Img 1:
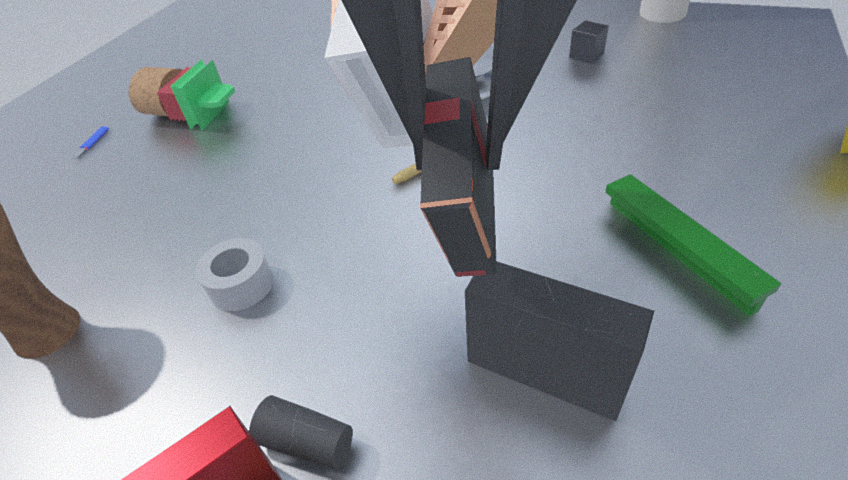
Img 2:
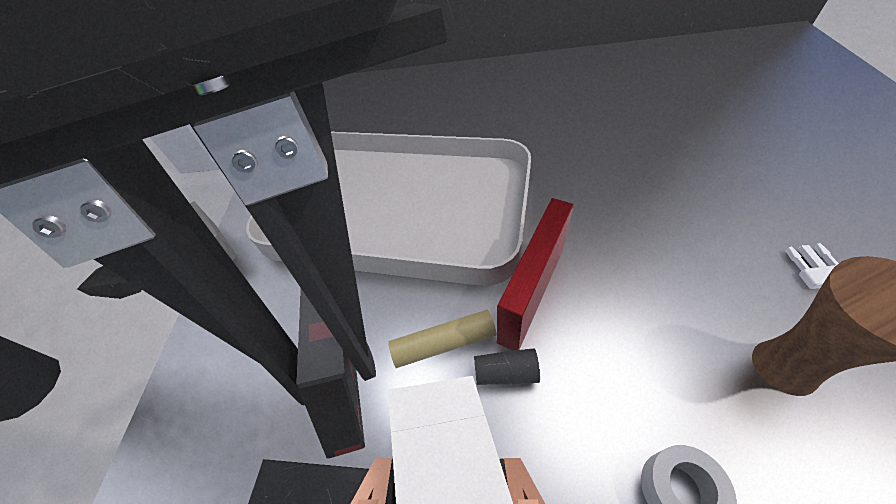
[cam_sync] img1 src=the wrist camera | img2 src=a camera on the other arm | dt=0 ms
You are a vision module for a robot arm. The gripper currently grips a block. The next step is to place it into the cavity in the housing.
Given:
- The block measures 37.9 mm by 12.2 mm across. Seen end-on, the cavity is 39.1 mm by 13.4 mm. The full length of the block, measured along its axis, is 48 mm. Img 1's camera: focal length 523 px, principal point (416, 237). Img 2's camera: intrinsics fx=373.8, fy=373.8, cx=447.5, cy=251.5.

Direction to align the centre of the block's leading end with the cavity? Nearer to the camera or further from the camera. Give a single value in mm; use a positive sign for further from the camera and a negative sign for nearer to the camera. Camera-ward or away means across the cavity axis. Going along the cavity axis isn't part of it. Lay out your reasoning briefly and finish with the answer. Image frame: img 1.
Img 1: leading end at (462, 106), cavity at (387, 104)
Img 2: leading end at (334, 421), cavity at (433, 437)
Let g be the gap along the axis, d the offset away from img 1's camera, and s the offset to the right in img 1
s ≈ 23.7 mm
In img 1 it looks -3.7 mm out along the axis: 0.79 g + 0.61 d - 0.05 s = -3.7
In img 2 it looks 9.8 mm out along the axis: 0.85 g - 0.5 d - 0.16 s = 9.8
Solving: g = 7.7 mm, d = -14.1 mm
So: 14.1
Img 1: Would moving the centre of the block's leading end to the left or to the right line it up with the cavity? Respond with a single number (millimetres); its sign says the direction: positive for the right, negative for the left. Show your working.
Leading end at (462, 106), cavity at (387, 104)
Gap along the axis ≈ 7.8 mm
Pushed straight in, it lands at (464, 85)
Its miss has a component of 74.3 px to the right
Scale that way ≈ 3.13 px/mm
Offset = 74.3 / 3.13 = 23.7 mm
So: -23.7
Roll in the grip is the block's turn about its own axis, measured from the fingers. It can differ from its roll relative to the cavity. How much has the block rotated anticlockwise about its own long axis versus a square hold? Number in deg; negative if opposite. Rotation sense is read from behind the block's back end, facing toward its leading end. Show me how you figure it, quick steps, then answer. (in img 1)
Across its leading end, its midline runs from (445, 109) to (479, 103)
Square in the fingers, that would run from (445, 106) to (480, 106)
So it's rolled about 12° anticlockwise
So: 12
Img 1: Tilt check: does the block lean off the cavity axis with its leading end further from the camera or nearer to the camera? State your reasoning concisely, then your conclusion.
If it were straight, the block would be seen about 51° from end-on
It's seen about 47° from end-on
Its back end leans 51 - 47 = 4° nearer to the camera, so its leading end points further from the camera
So: Further
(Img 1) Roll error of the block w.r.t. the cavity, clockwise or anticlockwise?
Clockwise
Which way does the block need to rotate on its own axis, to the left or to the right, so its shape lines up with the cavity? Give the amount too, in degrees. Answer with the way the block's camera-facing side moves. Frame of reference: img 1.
2° left
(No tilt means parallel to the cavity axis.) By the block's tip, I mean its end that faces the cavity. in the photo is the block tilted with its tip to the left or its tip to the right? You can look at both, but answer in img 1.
left
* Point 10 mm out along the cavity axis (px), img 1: (382, 129)
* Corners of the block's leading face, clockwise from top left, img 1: (430, 64), (467, 57), (489, 141), (458, 146)
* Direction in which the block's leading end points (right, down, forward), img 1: [0.04, -0.87, 0.48]
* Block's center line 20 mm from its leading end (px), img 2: (332, 367)
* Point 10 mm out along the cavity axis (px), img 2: (427, 407)
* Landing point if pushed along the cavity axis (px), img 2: (333, 447)
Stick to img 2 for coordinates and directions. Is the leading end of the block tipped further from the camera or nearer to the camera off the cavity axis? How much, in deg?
3° further
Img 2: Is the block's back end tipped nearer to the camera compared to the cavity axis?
Yes
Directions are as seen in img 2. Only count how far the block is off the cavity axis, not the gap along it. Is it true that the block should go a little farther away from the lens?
Yes
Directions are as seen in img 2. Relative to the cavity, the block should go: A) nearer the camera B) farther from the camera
B
